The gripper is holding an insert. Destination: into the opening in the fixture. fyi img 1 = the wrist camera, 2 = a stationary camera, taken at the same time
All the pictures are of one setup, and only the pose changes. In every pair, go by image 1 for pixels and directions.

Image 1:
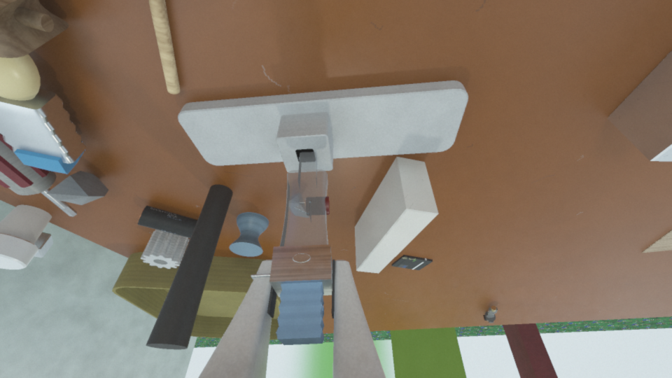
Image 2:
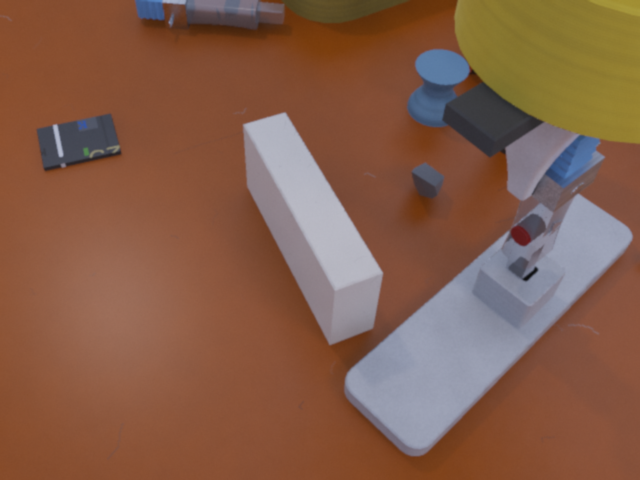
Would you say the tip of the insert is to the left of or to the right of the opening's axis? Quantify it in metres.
0.0014 m right
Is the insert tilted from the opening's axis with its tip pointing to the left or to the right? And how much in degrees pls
3° left
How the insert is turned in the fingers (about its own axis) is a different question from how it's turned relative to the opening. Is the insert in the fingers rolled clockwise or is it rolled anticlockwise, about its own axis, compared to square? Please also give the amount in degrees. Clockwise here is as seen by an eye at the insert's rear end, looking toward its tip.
0°
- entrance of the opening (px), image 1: (305, 155)
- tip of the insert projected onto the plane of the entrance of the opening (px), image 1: (308, 157)
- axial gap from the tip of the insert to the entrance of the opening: 0.0003 m

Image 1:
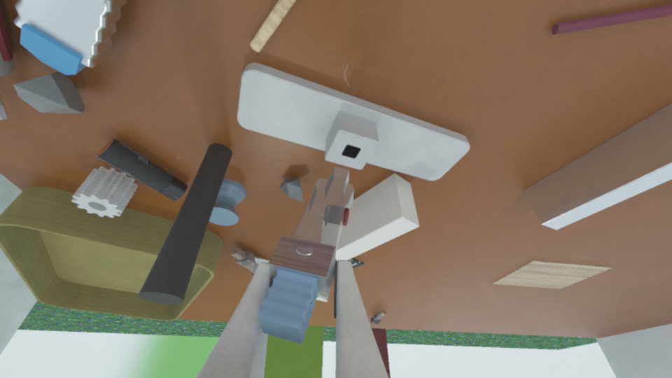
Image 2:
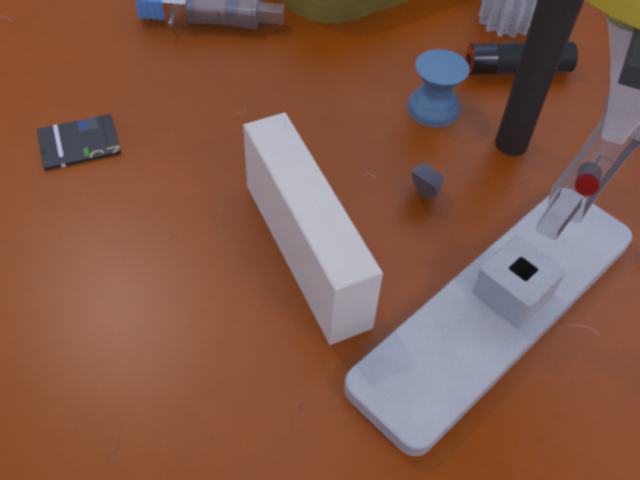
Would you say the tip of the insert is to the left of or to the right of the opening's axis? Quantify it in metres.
0.0049 m left
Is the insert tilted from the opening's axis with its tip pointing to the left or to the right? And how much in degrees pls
13° right
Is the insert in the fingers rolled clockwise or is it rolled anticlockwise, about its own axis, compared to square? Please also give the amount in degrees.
1° clockwise
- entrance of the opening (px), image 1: (351, 151)
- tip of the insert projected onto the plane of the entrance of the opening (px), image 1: (341, 148)
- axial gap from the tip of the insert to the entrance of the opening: 0.0172 m

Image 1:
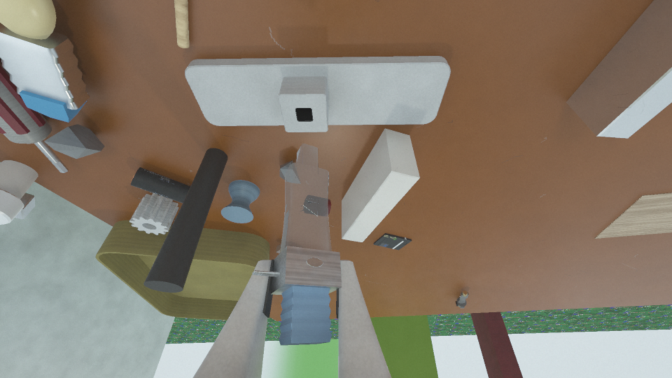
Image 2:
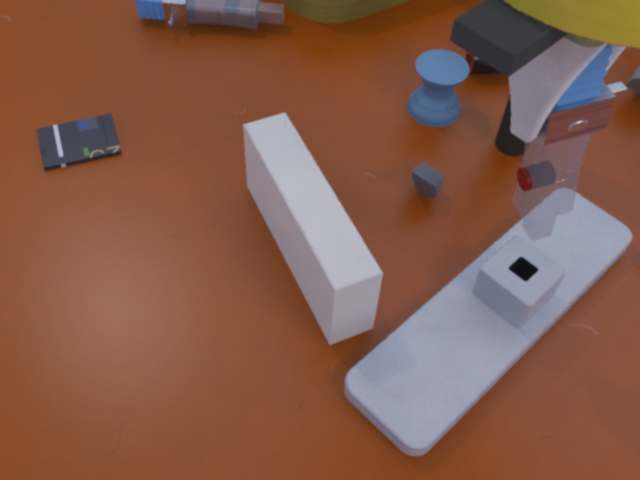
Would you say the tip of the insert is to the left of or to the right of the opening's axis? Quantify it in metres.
0.0034 m right
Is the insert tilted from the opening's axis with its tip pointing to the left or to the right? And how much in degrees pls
4° left
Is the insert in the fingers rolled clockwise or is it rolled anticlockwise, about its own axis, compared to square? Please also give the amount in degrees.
28° clockwise
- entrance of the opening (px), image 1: (304, 114)
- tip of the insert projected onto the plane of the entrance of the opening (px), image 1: (311, 115)
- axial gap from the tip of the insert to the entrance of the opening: 0.0247 m

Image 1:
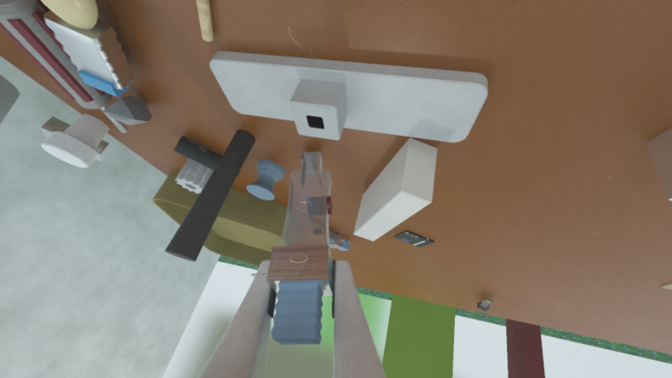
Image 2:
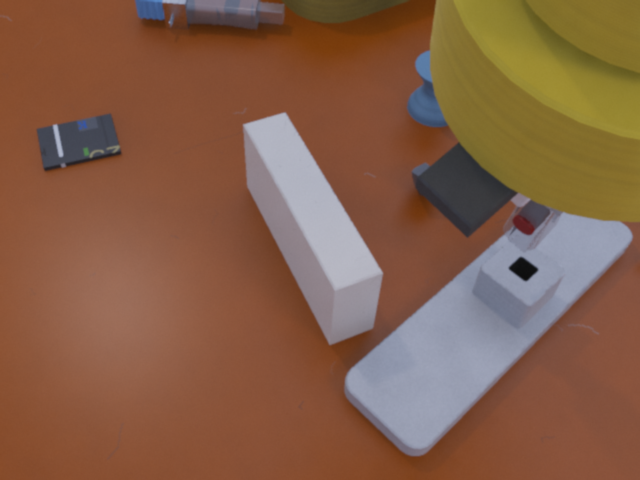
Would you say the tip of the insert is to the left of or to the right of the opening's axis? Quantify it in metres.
0.0049 m right
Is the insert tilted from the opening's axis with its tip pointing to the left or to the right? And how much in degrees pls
10° left
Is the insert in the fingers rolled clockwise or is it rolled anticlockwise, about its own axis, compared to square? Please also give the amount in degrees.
5° anticlockwise
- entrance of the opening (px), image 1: (315, 122)
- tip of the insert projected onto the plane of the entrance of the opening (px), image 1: (324, 128)
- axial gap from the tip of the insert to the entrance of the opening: 0.0178 m

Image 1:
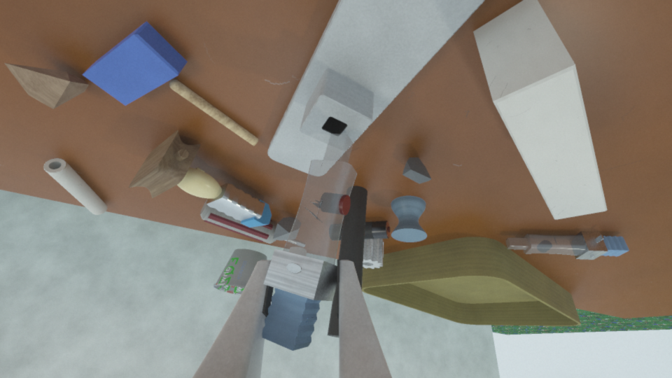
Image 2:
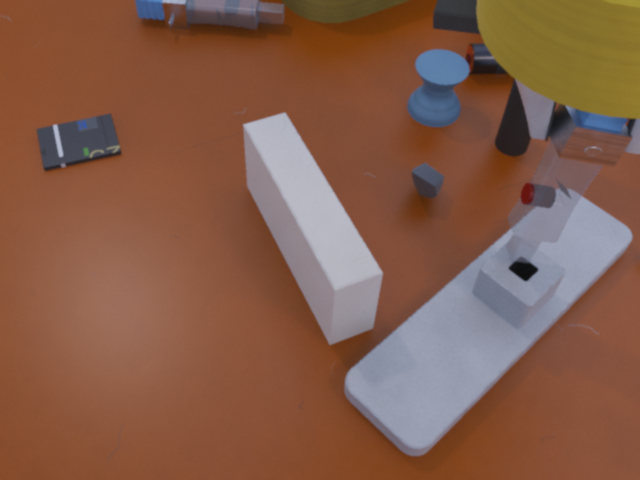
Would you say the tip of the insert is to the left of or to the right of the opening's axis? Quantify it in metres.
0.0037 m right
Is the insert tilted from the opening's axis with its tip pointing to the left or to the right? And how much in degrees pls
6° right
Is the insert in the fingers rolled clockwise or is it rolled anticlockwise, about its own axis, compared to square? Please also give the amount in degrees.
20° anticlockwise
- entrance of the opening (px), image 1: (334, 126)
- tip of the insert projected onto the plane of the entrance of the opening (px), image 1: (343, 131)
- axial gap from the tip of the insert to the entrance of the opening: 0.0040 m
